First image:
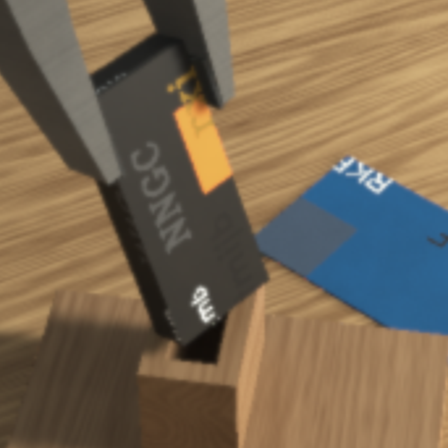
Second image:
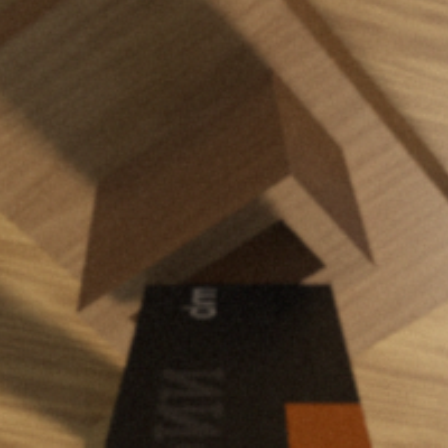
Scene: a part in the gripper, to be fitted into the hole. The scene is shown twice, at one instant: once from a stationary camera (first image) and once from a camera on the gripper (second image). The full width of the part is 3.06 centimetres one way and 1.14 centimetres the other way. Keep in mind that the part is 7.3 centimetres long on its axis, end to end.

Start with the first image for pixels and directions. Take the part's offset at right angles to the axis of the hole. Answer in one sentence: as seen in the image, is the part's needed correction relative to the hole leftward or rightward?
Its needed correction is leftward.
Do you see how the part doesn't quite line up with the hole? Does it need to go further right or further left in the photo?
It needs to go further left.
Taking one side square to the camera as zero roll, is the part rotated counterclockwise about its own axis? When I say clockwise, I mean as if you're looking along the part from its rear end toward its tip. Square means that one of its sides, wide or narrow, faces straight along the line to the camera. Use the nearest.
yes
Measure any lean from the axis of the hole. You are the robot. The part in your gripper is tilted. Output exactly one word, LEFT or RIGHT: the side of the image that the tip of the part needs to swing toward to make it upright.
LEFT
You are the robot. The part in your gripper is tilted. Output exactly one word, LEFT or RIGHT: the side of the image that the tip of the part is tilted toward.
RIGHT
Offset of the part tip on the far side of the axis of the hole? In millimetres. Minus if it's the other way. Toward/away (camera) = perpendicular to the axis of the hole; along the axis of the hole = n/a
-0.6
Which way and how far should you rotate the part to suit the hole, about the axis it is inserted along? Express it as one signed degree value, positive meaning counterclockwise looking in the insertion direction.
+38°
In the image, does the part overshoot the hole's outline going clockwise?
Yes.
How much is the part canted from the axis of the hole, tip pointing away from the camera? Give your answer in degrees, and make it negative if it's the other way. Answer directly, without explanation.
-14
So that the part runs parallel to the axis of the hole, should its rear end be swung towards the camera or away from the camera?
towards
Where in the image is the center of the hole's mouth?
(202, 314)
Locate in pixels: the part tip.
(214, 308)
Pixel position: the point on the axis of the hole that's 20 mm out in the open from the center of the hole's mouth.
(201, 260)
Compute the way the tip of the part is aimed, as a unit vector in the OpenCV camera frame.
[0.31, 0.86, 0.40]
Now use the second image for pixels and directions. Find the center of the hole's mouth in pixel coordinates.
(226, 291)
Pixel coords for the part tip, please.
(238, 316)
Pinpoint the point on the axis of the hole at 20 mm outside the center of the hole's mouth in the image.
(232, 402)
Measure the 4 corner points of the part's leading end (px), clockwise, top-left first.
(150, 286), (326, 285), (326, 346), (150, 347)
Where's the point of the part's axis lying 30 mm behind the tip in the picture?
(238, 433)
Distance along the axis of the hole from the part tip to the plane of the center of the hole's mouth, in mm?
2.8 mm
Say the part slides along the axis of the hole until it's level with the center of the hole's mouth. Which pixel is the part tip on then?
(237, 302)
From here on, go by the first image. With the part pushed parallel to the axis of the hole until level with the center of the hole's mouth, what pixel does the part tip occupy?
(214, 316)
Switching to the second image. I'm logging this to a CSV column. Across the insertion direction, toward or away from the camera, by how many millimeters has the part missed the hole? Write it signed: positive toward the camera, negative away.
-2.5
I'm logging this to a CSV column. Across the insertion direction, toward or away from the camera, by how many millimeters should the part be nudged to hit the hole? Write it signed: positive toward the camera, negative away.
2.5
